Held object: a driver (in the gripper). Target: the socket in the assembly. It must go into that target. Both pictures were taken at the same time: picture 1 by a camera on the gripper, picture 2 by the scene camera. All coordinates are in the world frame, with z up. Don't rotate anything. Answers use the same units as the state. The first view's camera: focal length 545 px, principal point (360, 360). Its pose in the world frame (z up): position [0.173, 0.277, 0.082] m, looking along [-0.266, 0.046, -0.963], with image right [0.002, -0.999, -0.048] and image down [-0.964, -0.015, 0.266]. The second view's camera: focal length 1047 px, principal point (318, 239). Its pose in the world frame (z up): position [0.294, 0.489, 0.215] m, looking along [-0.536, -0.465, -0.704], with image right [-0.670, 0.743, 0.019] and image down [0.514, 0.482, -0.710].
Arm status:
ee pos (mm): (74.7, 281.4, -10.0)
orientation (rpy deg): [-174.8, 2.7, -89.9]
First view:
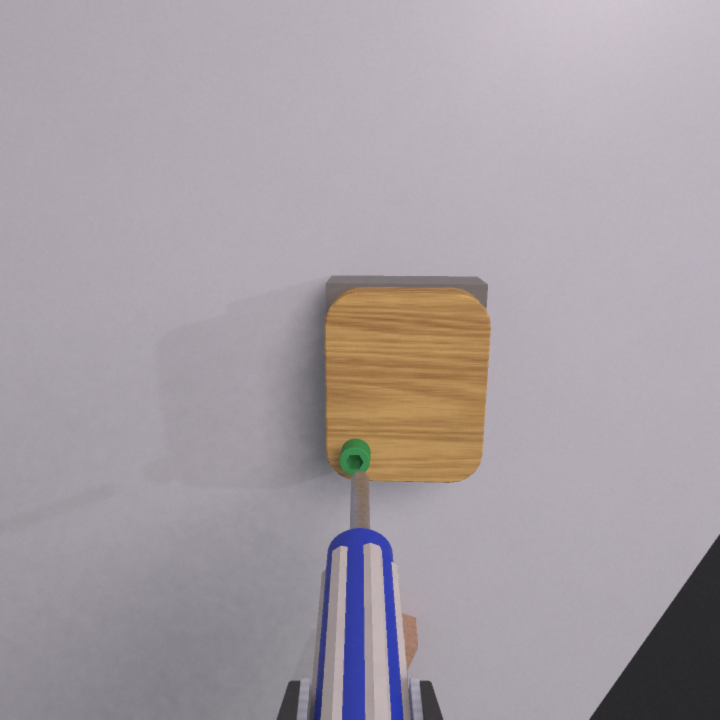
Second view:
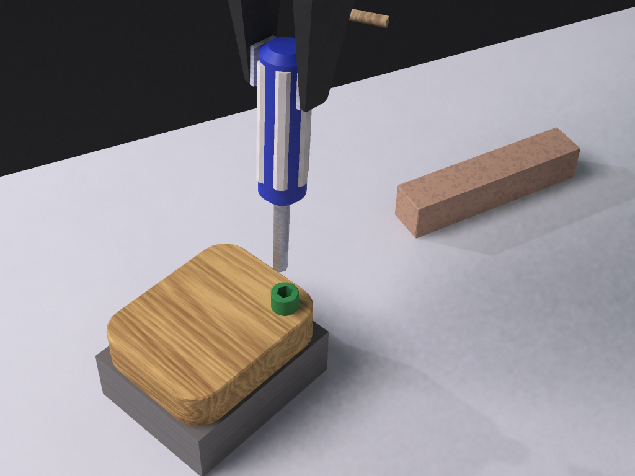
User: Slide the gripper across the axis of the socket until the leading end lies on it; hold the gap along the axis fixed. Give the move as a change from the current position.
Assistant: (0.1, 2.6, 0.0)
